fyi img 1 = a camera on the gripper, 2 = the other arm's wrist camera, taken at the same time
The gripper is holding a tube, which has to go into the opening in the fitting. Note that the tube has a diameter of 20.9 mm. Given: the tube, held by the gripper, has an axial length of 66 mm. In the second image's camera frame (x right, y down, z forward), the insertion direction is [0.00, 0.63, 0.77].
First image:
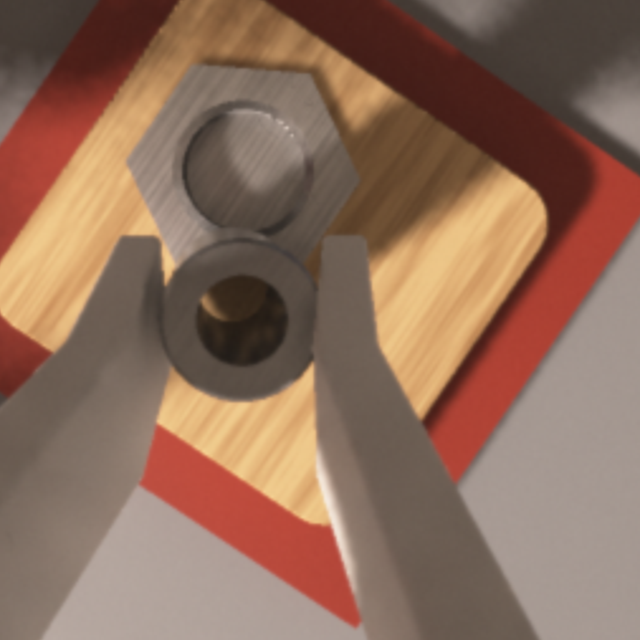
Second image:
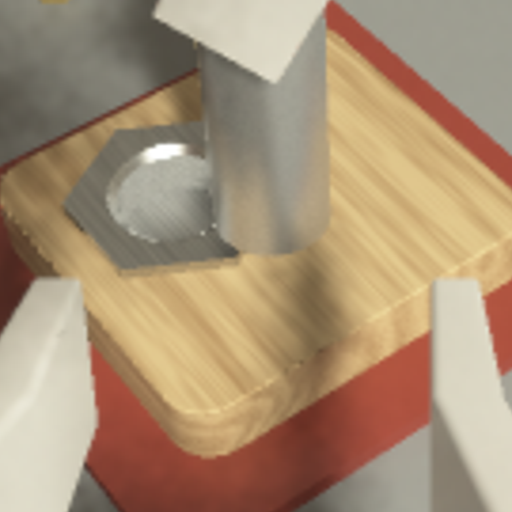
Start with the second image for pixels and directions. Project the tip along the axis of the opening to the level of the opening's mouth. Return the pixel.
[273, 222]
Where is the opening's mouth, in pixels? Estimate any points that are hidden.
[174, 191]
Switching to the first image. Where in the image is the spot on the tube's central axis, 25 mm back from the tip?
[235, 298]
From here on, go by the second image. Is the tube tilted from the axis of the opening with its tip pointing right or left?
Left
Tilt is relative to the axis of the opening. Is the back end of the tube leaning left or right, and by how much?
Right, 2°
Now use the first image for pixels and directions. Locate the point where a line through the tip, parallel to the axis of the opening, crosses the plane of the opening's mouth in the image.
[233, 287]
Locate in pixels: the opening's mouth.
[243, 170]
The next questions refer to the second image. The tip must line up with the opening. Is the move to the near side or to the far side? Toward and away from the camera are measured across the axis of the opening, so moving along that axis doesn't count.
Far side
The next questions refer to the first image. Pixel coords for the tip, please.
[232, 287]
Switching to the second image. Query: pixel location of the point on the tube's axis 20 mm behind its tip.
[266, 128]
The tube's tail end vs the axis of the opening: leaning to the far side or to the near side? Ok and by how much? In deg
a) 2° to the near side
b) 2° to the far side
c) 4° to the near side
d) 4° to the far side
d
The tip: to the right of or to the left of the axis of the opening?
Right
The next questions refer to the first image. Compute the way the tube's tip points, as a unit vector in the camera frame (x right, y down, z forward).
[-0.13, -0.04, 0.99]
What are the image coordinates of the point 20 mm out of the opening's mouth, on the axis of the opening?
[236, 168]
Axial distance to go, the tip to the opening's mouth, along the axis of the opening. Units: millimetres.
2 mm
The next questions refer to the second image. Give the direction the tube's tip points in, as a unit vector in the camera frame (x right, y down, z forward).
[-0.02, 0.69, 0.72]
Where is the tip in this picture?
[272, 214]
